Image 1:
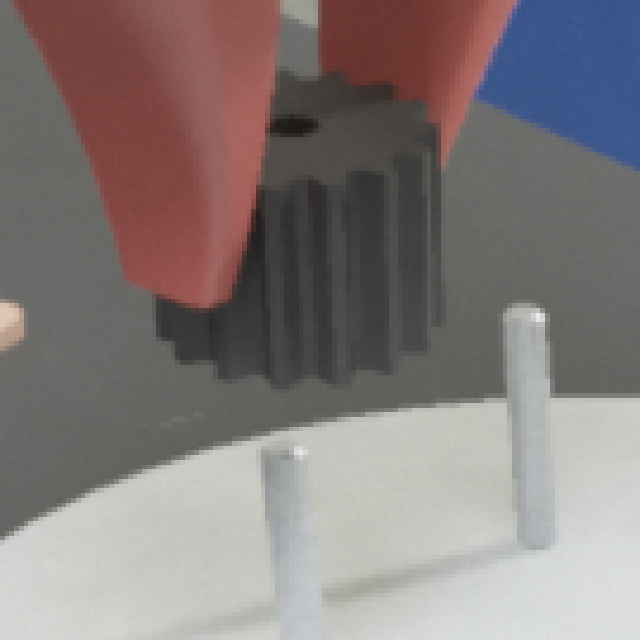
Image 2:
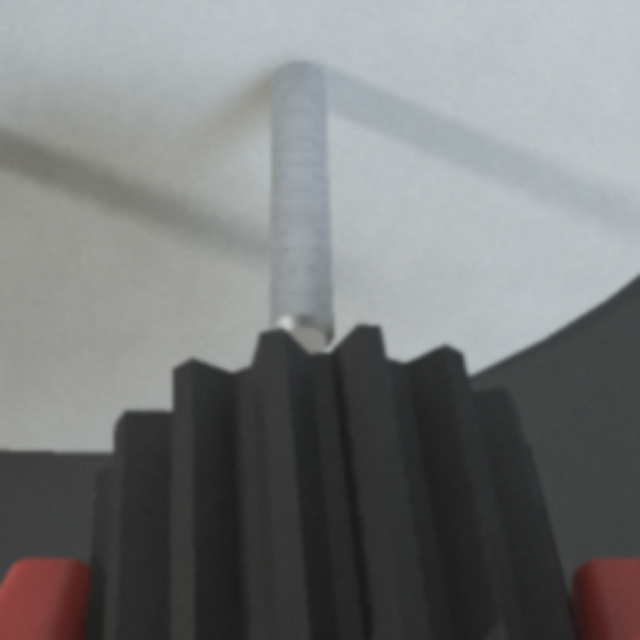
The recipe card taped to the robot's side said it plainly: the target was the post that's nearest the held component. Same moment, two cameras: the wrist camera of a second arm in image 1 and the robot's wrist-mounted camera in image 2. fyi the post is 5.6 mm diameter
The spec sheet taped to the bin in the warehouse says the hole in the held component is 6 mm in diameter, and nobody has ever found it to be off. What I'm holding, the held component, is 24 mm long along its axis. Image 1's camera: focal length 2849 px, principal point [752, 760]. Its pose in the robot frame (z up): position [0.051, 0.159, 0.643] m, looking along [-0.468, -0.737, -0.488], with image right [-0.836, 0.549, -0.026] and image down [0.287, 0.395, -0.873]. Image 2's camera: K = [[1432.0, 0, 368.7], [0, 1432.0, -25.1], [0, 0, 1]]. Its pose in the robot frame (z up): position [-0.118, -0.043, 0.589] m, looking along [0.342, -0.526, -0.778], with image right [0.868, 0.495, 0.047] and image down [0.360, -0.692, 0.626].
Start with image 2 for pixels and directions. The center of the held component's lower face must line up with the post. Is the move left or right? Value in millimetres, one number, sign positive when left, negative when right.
0.9
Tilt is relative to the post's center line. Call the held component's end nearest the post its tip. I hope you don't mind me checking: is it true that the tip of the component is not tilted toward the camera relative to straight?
Yes
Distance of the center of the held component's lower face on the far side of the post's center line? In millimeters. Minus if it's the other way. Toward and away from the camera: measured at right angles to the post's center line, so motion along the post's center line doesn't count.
-5.3
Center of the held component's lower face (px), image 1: [300, 322]
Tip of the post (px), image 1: [282, 446]
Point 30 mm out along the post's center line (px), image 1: [253, 198]
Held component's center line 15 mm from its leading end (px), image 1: [294, 200]
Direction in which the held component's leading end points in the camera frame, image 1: [-0.05, 0.81, 0.58]
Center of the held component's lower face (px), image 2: [315, 480]
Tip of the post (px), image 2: [302, 342]
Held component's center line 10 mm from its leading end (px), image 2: [327, 601]
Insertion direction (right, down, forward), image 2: [-0.05, -0.63, 0.78]
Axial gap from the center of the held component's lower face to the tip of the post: 16.4 mm
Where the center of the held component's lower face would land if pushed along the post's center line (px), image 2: [312, 301]
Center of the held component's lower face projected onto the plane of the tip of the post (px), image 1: [314, 456]
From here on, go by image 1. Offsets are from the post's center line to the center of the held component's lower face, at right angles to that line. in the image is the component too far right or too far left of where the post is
too far right
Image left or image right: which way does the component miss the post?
Image right
